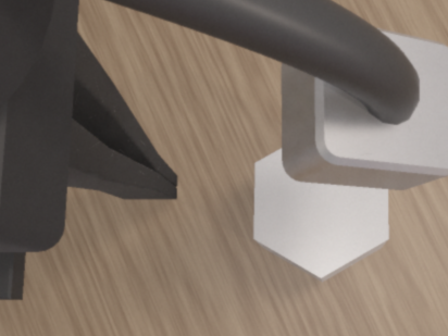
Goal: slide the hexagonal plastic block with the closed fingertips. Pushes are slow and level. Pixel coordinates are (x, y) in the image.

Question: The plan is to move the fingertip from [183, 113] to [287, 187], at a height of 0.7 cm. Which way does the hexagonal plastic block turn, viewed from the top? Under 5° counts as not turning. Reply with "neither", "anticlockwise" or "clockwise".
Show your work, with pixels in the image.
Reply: In the image, it goes mostly right.
The center of mass is at [321, 208]. Projected to the push's height, it's at [322, 212].
The push's line passes through the center of mass.
Pushing right, through the center of mass, slides it with almost no turn.
Answer: neither
